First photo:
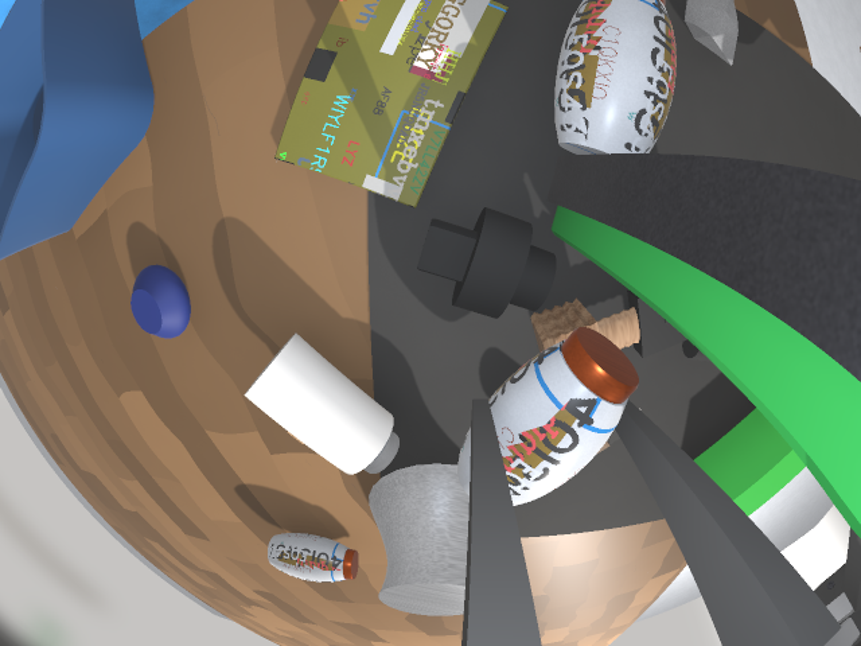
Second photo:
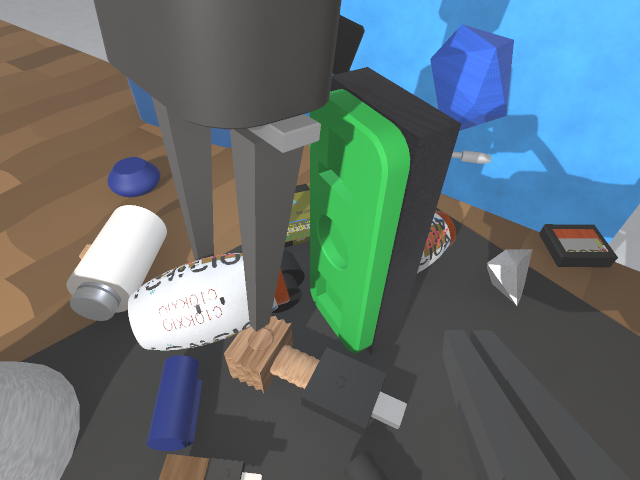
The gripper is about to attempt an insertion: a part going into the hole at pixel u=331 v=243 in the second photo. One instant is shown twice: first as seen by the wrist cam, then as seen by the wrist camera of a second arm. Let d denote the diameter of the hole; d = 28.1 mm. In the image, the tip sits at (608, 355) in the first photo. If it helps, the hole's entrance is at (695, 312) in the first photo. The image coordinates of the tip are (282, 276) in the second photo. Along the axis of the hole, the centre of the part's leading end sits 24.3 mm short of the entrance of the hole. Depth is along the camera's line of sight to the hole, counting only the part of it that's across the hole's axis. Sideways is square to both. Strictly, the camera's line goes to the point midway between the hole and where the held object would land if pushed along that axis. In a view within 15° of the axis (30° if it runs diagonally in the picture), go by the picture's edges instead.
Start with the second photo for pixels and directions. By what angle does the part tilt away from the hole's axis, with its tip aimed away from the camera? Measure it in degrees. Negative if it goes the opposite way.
-14
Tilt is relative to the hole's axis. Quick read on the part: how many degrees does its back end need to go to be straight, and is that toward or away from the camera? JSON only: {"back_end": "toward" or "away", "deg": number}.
{"back_end": "toward", "deg": 14}
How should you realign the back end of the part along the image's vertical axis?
Tilt it down
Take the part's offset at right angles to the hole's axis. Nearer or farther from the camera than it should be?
farther
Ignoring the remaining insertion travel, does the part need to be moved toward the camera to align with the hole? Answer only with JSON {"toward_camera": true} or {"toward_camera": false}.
{"toward_camera": true}
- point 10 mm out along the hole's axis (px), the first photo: (678, 348)
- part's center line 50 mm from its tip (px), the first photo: (518, 449)
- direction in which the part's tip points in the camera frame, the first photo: [0.41, -0.75, -0.52]
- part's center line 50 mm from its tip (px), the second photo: (185, 307)
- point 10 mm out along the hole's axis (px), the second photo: (313, 250)
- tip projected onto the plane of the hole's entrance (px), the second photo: (323, 258)
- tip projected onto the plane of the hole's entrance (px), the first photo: (640, 280)
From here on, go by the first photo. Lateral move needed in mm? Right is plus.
17 mm
